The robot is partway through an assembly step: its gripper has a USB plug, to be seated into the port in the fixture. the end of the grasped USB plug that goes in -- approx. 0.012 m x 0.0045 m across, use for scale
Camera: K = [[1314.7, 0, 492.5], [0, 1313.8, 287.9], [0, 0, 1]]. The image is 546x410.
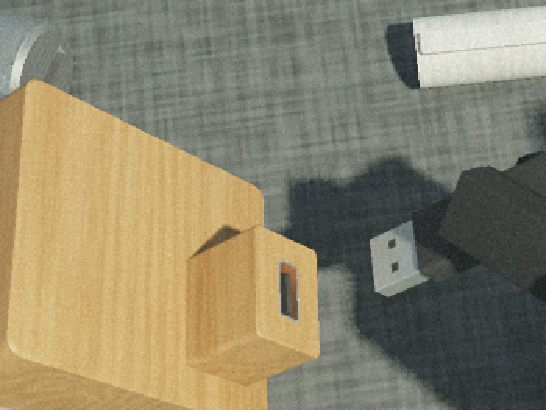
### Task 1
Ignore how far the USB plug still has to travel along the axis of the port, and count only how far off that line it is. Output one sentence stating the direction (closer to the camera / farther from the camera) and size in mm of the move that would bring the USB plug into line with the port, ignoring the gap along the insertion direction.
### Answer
Move it 2 mm farther from the camera.
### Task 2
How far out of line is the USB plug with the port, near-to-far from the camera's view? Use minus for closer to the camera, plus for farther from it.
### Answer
-2 mm
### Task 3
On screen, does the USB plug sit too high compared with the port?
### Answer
No
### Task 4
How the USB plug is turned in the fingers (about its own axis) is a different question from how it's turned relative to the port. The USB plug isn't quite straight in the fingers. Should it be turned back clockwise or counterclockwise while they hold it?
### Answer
It should be turned back counterclockwise, 29 degrees.
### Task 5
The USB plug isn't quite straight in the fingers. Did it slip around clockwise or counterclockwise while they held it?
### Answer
It slipped around clockwise, 29 degrees.
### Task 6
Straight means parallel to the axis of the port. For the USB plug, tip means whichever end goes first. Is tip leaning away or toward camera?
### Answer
toward
